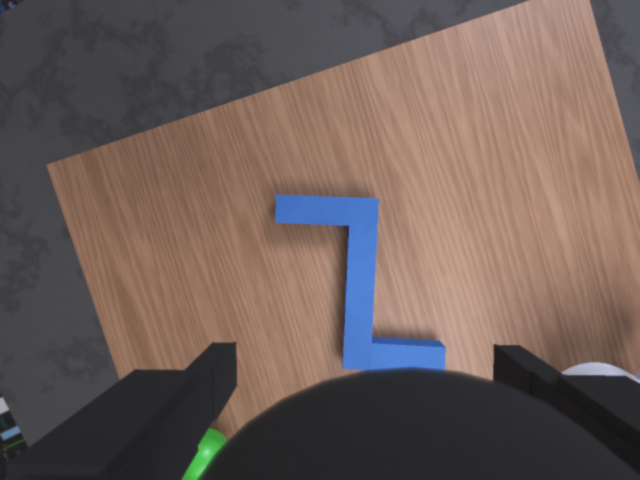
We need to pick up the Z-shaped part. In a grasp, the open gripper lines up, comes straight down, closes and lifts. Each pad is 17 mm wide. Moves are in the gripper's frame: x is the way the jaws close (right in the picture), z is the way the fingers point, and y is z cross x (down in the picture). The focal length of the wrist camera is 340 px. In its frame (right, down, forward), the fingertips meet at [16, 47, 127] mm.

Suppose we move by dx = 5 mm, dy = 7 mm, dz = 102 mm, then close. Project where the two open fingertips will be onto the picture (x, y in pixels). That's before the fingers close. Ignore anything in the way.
[287, 310] and [429, 311]

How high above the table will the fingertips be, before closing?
13 mm

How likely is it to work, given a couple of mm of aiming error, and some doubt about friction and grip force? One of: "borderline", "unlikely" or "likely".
borderline
